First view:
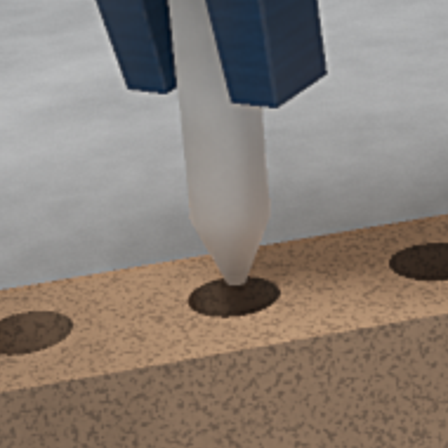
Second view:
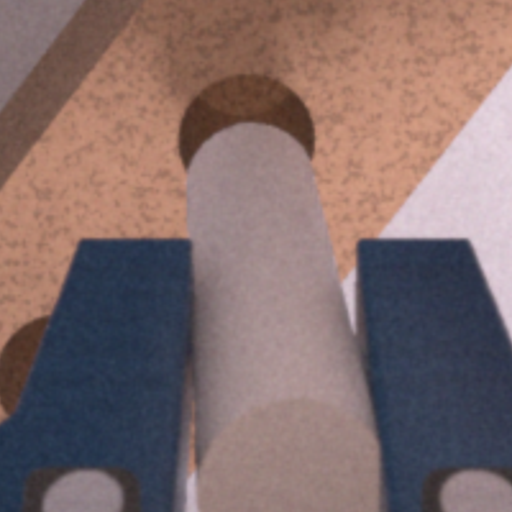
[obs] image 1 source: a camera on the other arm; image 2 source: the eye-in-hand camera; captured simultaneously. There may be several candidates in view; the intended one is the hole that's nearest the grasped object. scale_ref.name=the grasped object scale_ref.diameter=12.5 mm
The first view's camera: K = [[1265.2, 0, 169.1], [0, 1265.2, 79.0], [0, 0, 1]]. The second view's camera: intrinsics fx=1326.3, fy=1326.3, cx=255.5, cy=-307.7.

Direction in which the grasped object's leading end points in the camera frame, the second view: [-0.07, -0.09, 0.99]

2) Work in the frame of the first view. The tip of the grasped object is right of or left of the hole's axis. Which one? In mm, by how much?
0.7 mm right

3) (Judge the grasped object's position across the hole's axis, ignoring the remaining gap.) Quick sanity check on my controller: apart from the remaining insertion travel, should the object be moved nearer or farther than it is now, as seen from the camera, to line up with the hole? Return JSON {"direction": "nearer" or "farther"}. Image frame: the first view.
{"direction": "nearer"}

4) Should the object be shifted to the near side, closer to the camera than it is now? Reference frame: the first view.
Yes
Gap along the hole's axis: 2.0 mm

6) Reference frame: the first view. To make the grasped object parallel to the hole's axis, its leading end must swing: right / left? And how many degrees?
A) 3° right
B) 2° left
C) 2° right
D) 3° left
C

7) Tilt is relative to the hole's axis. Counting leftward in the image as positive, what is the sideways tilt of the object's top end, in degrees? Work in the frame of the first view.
-2°
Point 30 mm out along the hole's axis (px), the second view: (253, 289)
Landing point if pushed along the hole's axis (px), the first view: (237, 292)
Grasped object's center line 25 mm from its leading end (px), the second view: (260, 257)
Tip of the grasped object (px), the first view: (236, 281)
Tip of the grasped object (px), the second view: (243, 136)
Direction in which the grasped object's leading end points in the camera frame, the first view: [0.10, 0.95, 0.30]
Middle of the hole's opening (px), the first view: (233, 296)
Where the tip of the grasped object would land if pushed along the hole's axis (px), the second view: (243, 129)
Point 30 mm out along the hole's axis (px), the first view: (212, 116)
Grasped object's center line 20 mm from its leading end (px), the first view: (225, 163)

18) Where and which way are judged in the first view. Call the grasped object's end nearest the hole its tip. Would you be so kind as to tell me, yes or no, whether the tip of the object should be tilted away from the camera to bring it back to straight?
No

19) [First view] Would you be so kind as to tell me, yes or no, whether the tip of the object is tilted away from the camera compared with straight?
Yes
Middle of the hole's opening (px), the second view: (246, 140)

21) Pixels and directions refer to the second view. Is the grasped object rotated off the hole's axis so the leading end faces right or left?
Left

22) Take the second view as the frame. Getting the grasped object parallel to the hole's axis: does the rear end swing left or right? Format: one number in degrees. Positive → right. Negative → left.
-2
